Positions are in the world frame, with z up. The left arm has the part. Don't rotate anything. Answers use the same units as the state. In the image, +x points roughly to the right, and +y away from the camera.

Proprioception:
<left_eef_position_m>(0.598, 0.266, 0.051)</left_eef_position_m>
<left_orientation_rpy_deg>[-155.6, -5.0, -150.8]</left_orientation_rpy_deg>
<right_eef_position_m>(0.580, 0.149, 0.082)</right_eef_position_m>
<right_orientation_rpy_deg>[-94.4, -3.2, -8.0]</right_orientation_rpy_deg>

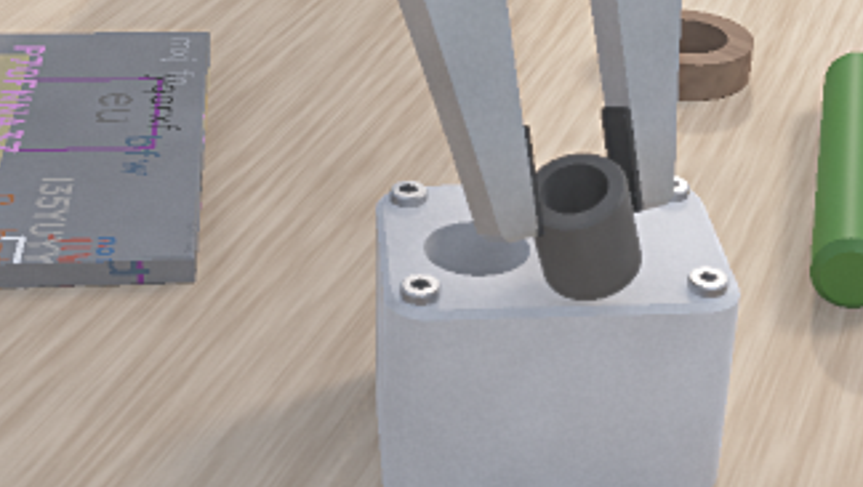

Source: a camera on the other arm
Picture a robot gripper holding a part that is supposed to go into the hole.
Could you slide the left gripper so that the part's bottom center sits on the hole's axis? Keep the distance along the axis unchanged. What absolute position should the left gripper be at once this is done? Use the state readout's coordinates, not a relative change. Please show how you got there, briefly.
Now at (0.598, 0.266, 0.051)
Move by (-0.016, 0.013, 0.000)
x: 0.598 - 0.016 = 0.582
y: 0.266 + 0.013 = 0.279
z: 0.051 + 0.000 = 0.051
Answer: (0.582, 0.279, 0.051)
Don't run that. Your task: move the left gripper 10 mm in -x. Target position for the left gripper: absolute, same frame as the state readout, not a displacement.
(0.588, 0.266, 0.051)
